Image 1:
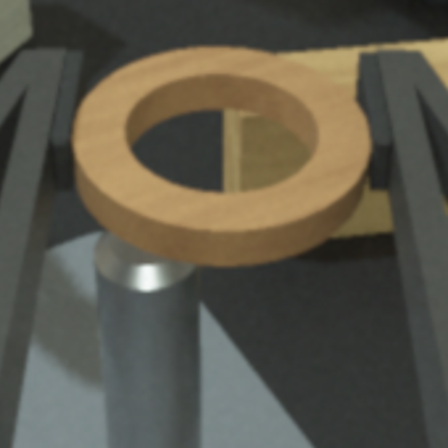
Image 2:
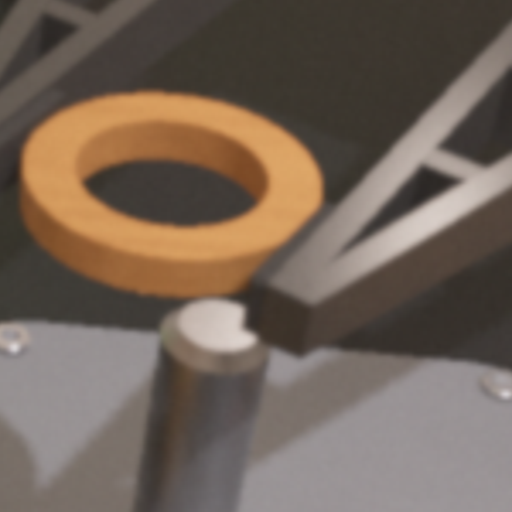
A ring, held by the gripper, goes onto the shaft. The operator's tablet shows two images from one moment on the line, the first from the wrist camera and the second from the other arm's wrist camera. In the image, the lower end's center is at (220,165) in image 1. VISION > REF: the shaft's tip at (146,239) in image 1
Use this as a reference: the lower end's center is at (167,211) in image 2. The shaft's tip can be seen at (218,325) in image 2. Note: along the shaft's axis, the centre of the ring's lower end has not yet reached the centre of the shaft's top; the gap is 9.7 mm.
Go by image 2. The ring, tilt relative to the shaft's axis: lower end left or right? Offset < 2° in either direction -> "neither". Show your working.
Lower end at (167,211)
10 mm back along its center line: (179,119)
If it were straight, that would be at (181,120)
The difference has a component of 2.3 px left
At about 11.1 px/mm, that's 2.3 / 11.1 = 0.2 mm
Its top leans asin(0.2 / 10) = 1° that way, so its lower end points right
=> neither
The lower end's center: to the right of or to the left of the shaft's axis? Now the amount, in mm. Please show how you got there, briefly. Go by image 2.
Lower end at (167,211), shaft at (218,325)
Gap along the axis ≈ 9.7 mm
Pushed straight on, it lands at (154,294)
Its miss has a component of 69.0 px left
Scale that way ≈ 10.49 px/mm
Offset = 69.0 / 10.49 = 6.6 mm
=> 6.6 mm left
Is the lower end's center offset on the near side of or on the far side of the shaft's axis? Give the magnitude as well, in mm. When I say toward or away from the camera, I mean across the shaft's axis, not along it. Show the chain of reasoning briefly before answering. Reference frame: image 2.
Image 2: lower end at (167,211), shaft at (218,325)
Image 1: lower end at (220,165), shaft at (146,239)
Let g be the gap along the axis, d the offset away from image 2's camera, and s the offset to the right in image 2
s ≈ -6.6 mm
In image 2 it looks 9.6 mm out along the axis: 0.8 g + 0.6 d + 0.01 s = 9.6
In image 1 it looks 6.5 mm out along the axis: 0.73 g - 0.64 d - 0.22 s = 6.5
Solving: g = 9.7 mm, d = 3.2 mm
=> 3.2 mm to the far side
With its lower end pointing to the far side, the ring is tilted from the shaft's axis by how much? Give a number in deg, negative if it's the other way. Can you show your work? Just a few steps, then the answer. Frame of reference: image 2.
Lower end at (167,211)
10 mm back along its center line: (179,119)
If it were straight, that would be at (181,120)
The difference has a component of 0.4 px to the far side
At about 5.87 px/mm, that's 0.4 / 5.87 = 0.1 mm
Its top leans asin(0.1 / 10) = 1° that way, so its lower end points to the near side
=> -1
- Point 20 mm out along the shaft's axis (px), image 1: (140,74)
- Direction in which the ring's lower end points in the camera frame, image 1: [-0.03, 0.83, 0.56]
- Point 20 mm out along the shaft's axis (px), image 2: (251,147)
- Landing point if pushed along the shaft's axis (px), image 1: (219,242)
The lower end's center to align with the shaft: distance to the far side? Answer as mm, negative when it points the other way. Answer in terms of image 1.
0.6
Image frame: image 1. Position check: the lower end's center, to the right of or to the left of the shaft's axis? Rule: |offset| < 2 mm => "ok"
Right
